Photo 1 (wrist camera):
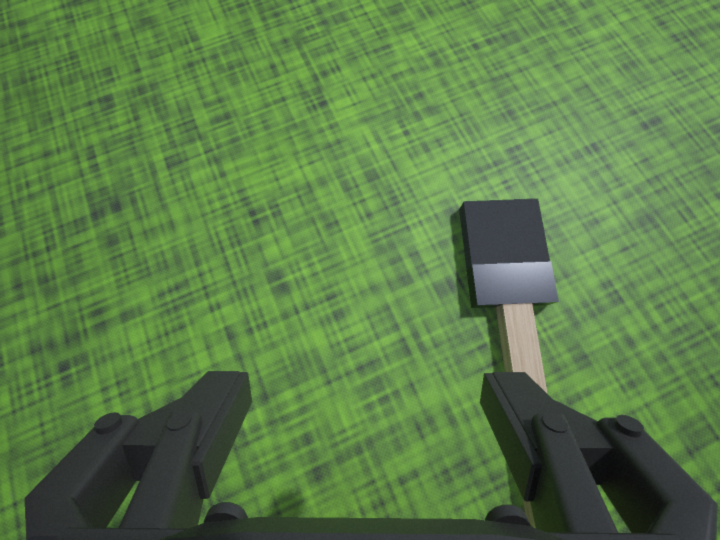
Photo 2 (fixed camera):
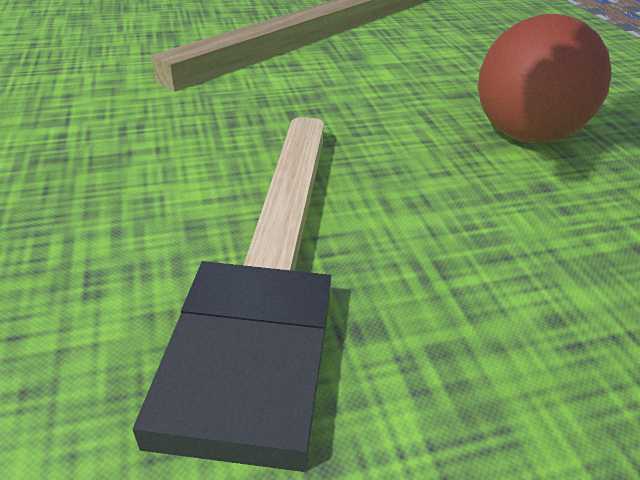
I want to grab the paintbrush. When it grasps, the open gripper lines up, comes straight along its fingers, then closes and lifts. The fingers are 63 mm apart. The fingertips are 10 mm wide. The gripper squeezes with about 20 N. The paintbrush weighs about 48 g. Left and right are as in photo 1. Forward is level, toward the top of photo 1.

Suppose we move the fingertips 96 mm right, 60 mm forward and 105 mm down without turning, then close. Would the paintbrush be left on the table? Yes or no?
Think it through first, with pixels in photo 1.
Open fingertips: [469, 270] and [572, 270]
Their height above the table: 19 mm
Way in: clear.
Between the pads: nothing. They close 4 mm short of it.
Answer: Yes

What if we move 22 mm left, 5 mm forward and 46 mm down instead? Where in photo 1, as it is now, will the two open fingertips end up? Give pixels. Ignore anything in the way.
[236, 365] and [389, 365]

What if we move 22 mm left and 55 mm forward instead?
[195, 204] and [394, 203]

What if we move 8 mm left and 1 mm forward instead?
[222, 383] and [451, 383]

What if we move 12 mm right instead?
[295, 386] and [526, 387]

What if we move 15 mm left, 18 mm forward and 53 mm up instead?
[27, 279] and [484, 279]

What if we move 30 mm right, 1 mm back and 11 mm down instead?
[359, 385] and [567, 386]

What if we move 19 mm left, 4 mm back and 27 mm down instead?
[221, 393] and [402, 394]

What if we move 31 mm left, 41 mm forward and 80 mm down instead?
[248, 294] and [365, 294]
